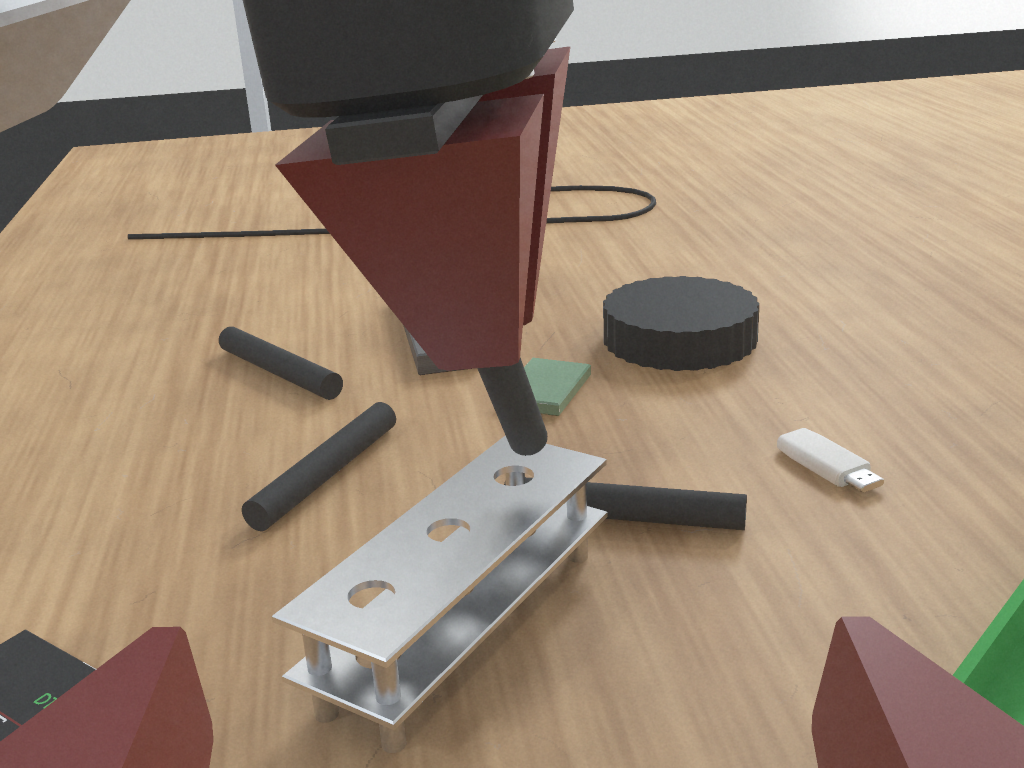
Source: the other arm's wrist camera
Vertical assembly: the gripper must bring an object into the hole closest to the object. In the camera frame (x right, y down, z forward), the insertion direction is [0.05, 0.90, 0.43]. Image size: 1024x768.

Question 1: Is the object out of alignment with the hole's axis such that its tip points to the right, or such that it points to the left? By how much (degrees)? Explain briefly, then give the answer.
Tip at (528, 438)
20 mm back along its center line: (511, 394)
If it were straight, that would be at (524, 360)
The difference has a component of 15.0 px to the left
At about 4.48 px/mm, that's 15.0 / 4.48 = 3.3 mm
Its back end leans asin(3.3 / 20) = 9° that way, so its tip points to the right
So: Right, 9 deg
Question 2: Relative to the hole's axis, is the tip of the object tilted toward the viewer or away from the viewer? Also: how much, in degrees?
Away, 33 deg
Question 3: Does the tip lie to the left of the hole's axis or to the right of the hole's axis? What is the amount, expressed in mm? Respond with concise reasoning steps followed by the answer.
Tip at (528, 438), hole at (513, 475)
Gap along the axis ≈ 10.0 mm
Pushed straight in, it lands at (529, 475)
Its miss has a component of 16.1 px to the right
Scale that way ≈ 4.2 px/mm
Offset = 16.1 / 4.2 = 3.8 mm
So: Right, 3.8 mm
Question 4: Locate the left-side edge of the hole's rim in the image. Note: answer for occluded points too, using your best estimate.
(493, 476)
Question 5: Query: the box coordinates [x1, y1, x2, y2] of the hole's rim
[493, 465, 534, 485]
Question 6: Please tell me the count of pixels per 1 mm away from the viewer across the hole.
2.1
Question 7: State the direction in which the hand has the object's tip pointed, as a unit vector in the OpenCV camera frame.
[0.20, 0.52, 0.83]
